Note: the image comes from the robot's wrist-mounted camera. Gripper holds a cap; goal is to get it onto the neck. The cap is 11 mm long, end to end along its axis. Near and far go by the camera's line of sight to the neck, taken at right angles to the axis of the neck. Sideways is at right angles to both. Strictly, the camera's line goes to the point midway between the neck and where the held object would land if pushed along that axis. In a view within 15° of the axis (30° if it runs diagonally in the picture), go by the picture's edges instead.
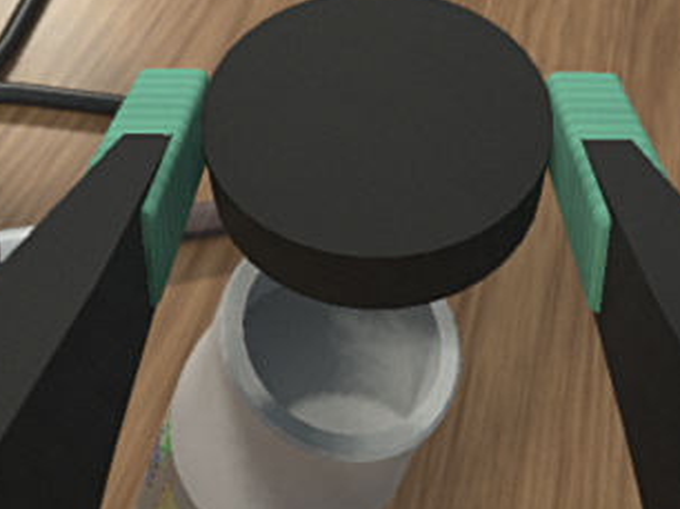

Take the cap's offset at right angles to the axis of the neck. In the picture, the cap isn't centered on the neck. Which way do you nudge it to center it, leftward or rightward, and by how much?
Rightward, 7 mm
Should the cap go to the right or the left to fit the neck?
It should go to the right.
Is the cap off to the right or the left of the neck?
It's off to the left.
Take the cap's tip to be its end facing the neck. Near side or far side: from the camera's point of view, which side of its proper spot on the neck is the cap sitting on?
Far side
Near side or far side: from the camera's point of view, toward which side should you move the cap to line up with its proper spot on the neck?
Near side
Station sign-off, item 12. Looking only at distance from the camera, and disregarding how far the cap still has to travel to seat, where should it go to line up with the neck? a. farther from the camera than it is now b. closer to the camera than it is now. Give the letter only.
b
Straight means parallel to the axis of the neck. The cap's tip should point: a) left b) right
a
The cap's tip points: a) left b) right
b
